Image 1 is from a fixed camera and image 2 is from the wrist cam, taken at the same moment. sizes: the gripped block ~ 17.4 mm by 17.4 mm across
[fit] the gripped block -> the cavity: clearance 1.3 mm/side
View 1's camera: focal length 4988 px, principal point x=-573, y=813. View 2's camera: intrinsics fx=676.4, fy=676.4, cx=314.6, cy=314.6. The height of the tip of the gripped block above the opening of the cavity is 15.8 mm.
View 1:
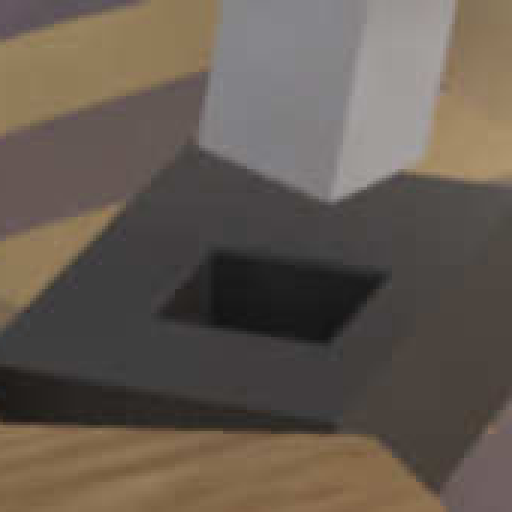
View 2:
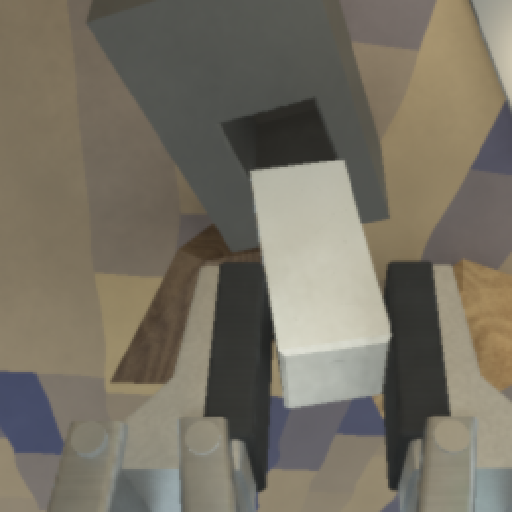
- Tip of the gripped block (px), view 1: x=309, y=158
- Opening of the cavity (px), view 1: x=268, y=293
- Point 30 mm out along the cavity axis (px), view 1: x=277, y=32
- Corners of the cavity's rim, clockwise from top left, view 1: x=212, y=246, x=386, y=272, x=326, y=342, x=148, y=314
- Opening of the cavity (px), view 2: x=282, y=149
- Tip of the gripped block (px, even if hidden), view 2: x=298, y=197
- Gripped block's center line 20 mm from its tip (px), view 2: x=314, y=274
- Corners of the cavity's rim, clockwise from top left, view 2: x=219, y=125, x=313, y=100, x=340, y=172, x=254, y=192
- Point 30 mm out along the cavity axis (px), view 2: x=282, y=260
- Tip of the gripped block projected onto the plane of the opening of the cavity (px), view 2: x=297, y=141
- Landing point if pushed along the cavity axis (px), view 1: x=303, y=294
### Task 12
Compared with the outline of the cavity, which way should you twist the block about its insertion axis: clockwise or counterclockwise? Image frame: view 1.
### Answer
Twist it counterclockwise.
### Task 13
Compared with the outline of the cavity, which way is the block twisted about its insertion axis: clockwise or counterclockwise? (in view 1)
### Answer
It's twisted clockwise.
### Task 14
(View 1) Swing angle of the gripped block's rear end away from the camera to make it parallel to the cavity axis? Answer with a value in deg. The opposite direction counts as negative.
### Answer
2
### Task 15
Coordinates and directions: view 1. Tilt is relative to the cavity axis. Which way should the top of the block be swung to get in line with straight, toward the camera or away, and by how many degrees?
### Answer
Away from the camera, 2°
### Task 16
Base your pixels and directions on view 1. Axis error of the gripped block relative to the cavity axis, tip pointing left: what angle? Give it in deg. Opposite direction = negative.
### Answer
8
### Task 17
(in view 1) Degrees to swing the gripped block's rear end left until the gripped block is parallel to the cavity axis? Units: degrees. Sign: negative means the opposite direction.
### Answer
8
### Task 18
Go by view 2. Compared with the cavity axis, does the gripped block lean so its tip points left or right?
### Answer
Left
